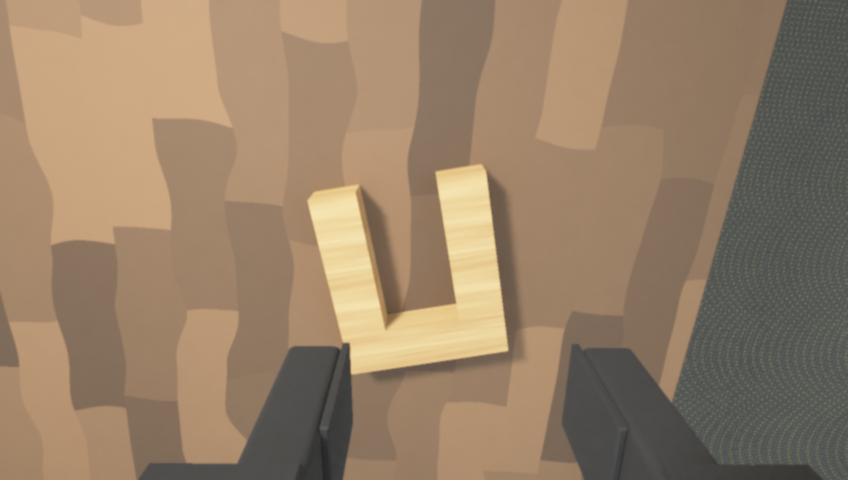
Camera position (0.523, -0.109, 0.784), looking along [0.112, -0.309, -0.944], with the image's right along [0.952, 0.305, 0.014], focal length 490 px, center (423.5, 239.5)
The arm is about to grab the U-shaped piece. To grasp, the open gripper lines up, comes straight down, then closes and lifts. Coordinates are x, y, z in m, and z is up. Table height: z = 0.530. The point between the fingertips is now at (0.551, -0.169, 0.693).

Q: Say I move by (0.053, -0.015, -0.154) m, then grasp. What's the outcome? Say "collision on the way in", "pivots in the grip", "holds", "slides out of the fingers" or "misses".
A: collision on the way in

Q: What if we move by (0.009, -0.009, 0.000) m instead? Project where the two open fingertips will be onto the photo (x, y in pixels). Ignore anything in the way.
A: (381, 426) and (587, 427)

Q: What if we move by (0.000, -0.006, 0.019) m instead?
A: (331, 468) and (582, 468)

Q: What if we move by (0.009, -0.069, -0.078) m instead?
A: (353, 411) and (467, 411)

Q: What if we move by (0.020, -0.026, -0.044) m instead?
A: (408, 383) and (552, 383)

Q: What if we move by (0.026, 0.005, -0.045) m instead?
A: (457, 304) and (608, 305)

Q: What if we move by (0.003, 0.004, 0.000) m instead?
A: (368, 373) and (584, 374)

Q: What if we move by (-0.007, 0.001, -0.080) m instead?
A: (362, 246) and (488, 248)
